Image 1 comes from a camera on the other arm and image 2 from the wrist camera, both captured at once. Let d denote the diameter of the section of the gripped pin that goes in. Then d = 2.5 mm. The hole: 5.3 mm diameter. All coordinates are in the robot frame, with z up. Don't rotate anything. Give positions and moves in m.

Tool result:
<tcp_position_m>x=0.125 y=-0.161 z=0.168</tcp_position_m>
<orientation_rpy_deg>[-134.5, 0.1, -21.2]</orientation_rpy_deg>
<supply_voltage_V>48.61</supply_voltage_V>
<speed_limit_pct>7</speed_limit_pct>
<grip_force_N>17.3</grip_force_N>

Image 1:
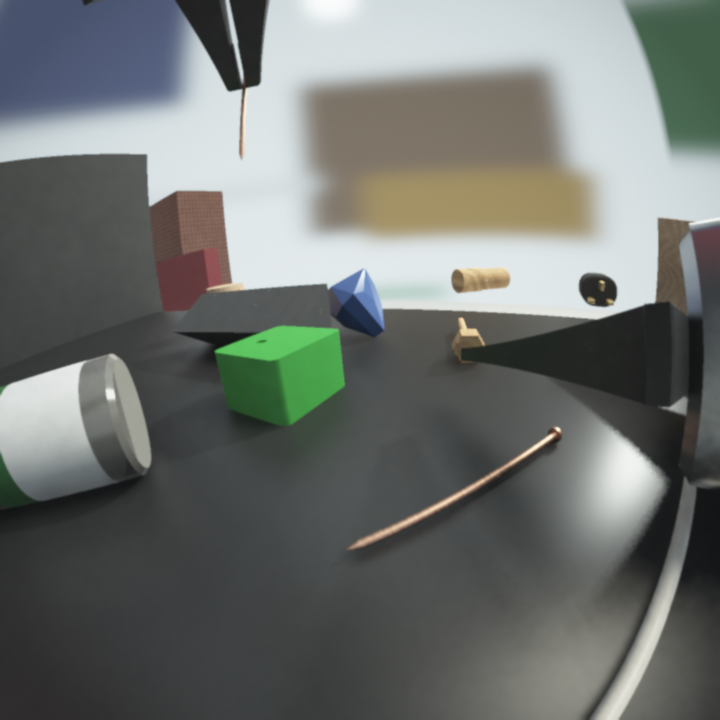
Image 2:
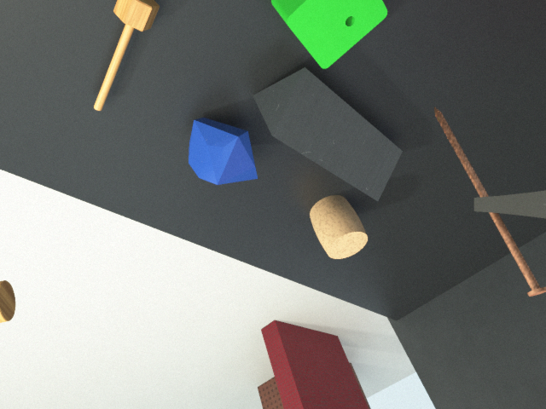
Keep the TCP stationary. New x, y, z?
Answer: x=0.125 y=-0.161 z=0.168
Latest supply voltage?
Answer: 48.61 V
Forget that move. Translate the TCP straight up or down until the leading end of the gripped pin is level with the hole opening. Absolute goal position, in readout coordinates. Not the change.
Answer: x=0.125 y=-0.161 z=0.087
